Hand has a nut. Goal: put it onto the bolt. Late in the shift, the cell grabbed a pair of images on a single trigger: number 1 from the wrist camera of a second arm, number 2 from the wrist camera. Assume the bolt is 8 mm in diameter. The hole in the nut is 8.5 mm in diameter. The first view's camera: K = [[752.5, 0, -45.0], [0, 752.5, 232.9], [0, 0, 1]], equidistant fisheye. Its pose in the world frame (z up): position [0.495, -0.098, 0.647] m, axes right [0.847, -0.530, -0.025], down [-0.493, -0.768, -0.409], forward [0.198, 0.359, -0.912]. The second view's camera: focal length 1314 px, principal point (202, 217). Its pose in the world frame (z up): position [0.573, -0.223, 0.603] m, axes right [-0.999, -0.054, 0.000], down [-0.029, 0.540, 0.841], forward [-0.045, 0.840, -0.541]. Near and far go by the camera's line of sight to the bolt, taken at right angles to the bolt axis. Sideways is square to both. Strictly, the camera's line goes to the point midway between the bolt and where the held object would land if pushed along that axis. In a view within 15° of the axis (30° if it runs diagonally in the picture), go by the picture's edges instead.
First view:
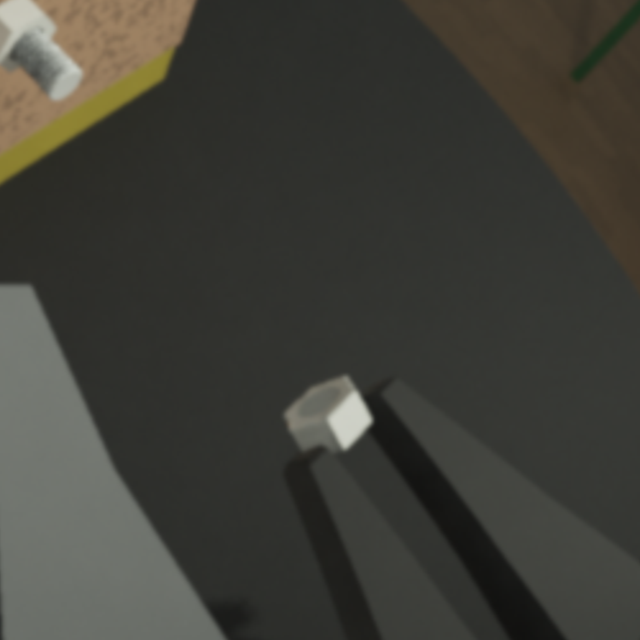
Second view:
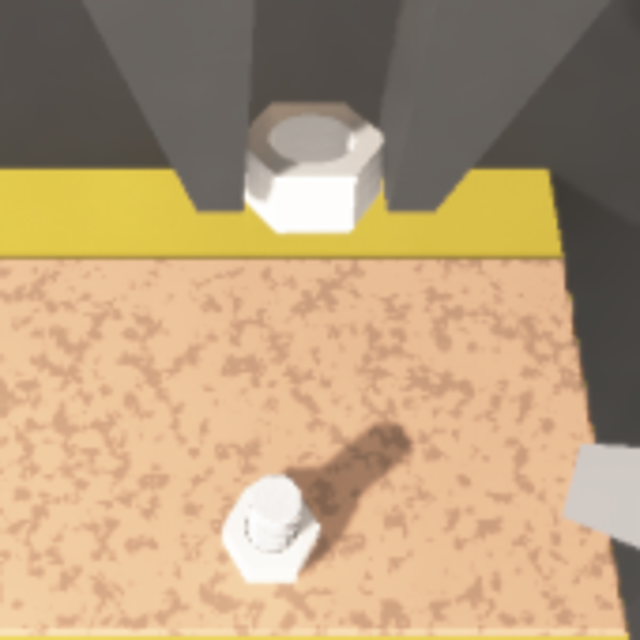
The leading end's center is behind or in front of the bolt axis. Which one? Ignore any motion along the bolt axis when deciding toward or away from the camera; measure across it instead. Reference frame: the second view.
Behind
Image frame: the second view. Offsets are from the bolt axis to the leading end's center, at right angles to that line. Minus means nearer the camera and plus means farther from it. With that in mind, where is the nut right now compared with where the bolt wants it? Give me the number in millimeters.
+5.6 mm
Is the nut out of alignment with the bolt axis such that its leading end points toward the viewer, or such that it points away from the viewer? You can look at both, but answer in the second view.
Toward
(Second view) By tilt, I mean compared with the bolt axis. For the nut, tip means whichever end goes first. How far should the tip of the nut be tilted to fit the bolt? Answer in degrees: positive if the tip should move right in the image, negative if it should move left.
-3°
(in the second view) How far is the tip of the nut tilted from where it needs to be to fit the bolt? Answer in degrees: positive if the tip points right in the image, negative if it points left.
+3°
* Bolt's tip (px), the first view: (66, 85)
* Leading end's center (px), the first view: (318, 401)
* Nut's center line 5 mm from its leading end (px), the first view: (331, 424)
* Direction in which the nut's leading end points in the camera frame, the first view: [-0.56, -0.83, 0.03]
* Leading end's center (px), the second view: (309, 193)
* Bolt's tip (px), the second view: (275, 498)
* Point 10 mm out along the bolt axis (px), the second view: (278, 473)
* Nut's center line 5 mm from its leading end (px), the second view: (311, 153)
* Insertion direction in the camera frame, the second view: [0.00, 0.54, 0.84]
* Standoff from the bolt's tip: 71.9 mm
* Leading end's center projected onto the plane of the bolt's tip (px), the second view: (276, 462)
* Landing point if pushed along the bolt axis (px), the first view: (62, 103)
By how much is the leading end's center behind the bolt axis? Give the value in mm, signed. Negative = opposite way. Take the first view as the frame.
4.8
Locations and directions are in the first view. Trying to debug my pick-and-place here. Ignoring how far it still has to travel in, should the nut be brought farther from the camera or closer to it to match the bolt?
Closer
